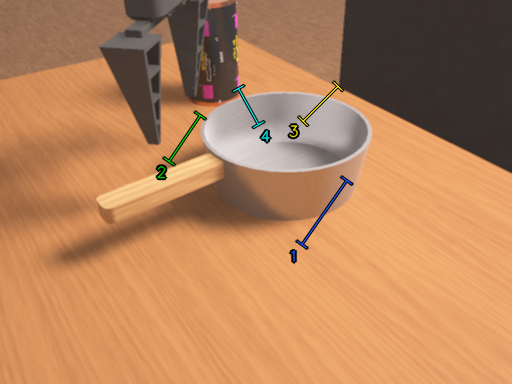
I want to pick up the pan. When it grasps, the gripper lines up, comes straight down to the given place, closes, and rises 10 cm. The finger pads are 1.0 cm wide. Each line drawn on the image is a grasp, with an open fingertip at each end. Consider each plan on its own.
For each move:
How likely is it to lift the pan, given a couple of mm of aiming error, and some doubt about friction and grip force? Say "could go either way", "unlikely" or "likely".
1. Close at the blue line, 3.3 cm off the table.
unlikely
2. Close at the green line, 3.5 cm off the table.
unlikely
